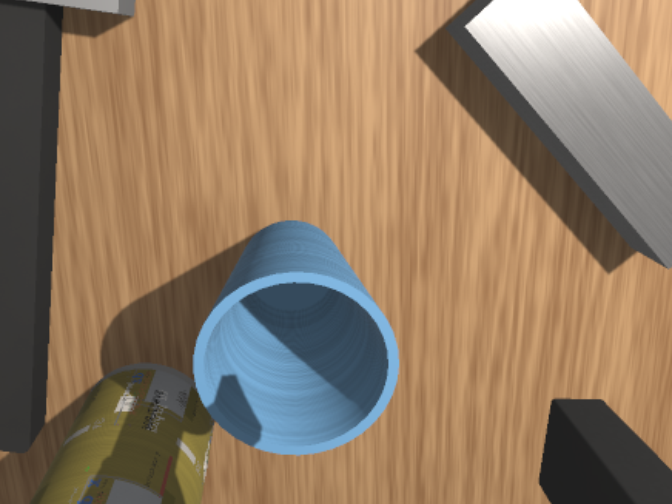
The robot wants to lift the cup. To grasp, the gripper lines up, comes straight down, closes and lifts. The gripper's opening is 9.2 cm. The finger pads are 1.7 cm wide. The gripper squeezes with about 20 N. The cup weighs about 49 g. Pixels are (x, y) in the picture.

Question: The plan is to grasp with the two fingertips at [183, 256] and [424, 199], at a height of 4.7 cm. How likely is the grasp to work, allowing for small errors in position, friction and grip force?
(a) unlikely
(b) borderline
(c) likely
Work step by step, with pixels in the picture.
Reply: Way in: clear.
The fingers overlap it by 3.4 cm from their tips.
They only catch its edge, so the first finger pushes it aside.
Answer: a
